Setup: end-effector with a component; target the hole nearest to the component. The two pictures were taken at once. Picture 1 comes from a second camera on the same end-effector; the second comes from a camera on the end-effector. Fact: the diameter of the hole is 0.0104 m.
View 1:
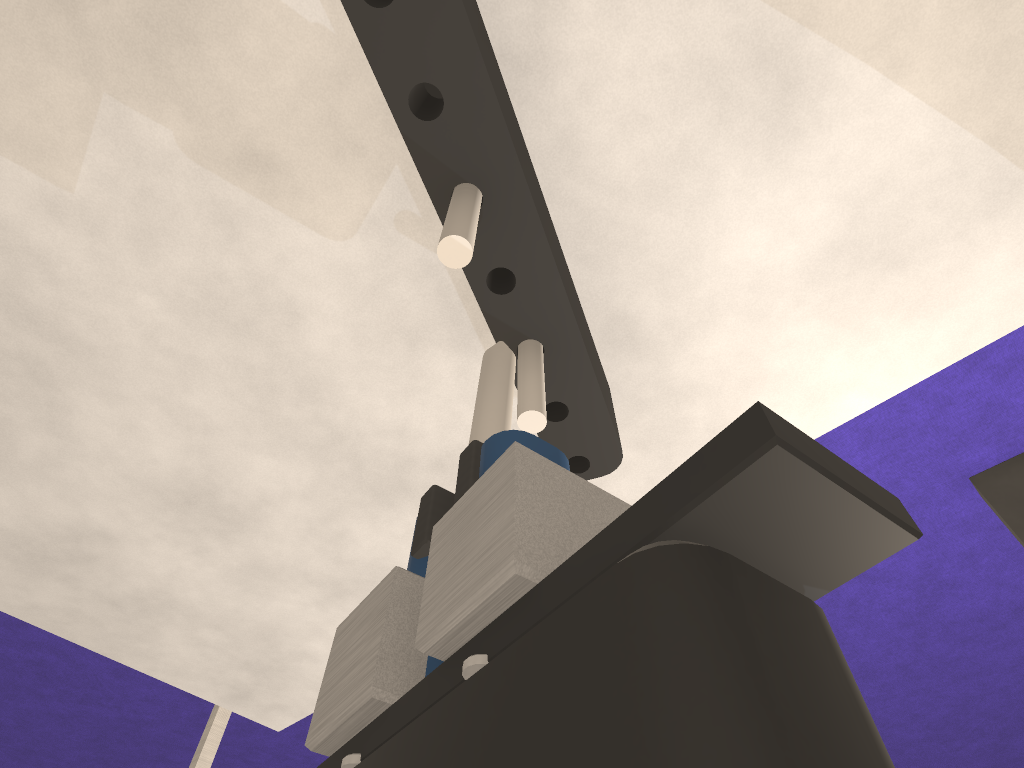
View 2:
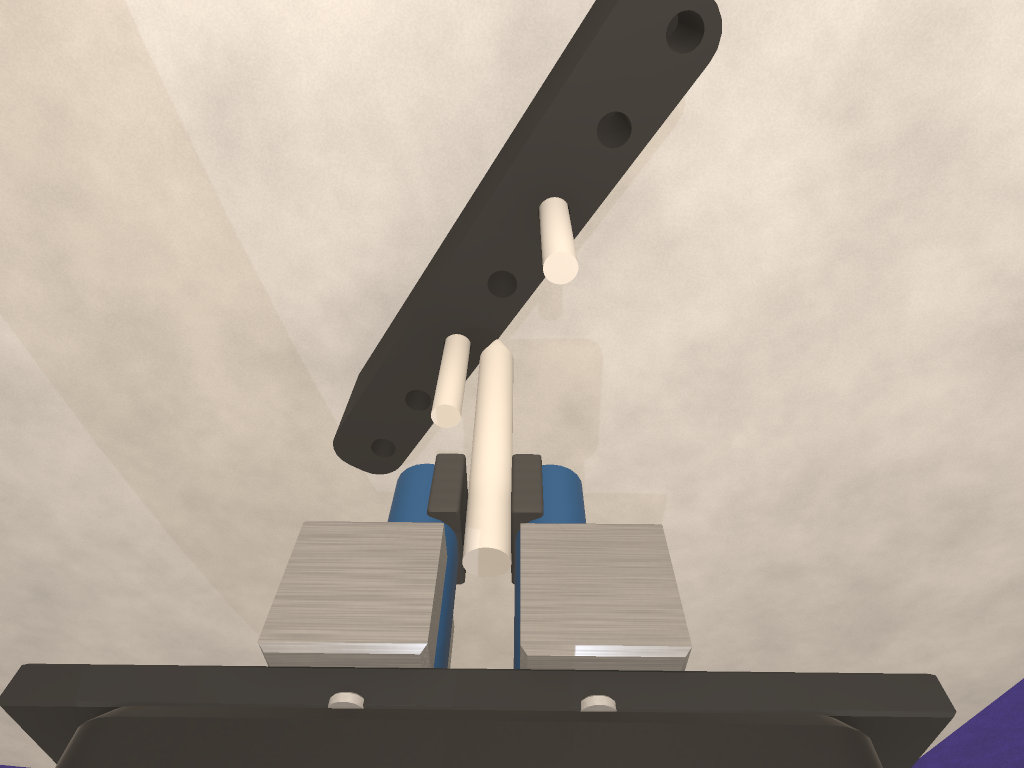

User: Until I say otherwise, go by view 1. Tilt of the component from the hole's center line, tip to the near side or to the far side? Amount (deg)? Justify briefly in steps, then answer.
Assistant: If it were straight, the component would be seen about 32° from end-on
It's seen about 31° from end-on
Its tail end leans 32 - 31 = 1° to the near side, so its tip points to the far side
Answer: far side, 1°

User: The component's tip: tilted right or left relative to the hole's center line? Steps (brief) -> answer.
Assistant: Tip at (501, 344)
30 mm back along its center line: (493, 405)
If it were straight, that would be at (497, 407)
The difference has a component of 4.0 px left
At about 3.97 px/mm, that's 4.0 / 3.97 = 1.0 mm
Its tail end leans asin(1.0 / 30) = 2° that way, so its tip points right
Answer: right

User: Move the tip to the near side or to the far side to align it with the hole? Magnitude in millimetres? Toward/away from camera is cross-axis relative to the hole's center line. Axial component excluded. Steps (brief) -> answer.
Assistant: View 1: tip at (501, 344), hole at (501, 281)
View 2: tip at (497, 342), hole at (502, 284)
Let g be the gap along the axis, d the offset away from view 1's camera, and s the offset to the right in view 1
s ≈ 1.2 mm
In view 1 it looks 18.2 mm out along the axis: 0.44 g + 0.9 d - 0.01 s = 18.2
In view 2 it looks 16.9 mm out along the axis: 0.44 g - 0.53 d - 0.73 s = 16.9
Solving: g = 40.8 mm, d = 0.3 mm
Answer: near side, 0.3 mm

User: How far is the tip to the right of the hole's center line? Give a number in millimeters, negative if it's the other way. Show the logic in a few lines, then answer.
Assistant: Tip at (501, 344), hole at (501, 281)
Gap along the axis ≈ 40.9 mm
Pushed straight in, it lands at (504, 282)
Its miss has a component of 3.5 px right
Scale that way ≈ 2.88 px/mm
Offset = 3.5 / 2.88 = 1.2 mm
Answer: 1.2
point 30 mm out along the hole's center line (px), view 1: (498, 324)
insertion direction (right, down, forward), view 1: [0.01, -0.58, 0.81]
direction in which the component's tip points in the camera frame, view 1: [0.05, -0.57, 0.82]
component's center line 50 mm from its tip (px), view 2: (491, 465)
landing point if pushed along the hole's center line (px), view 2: (501, 281)
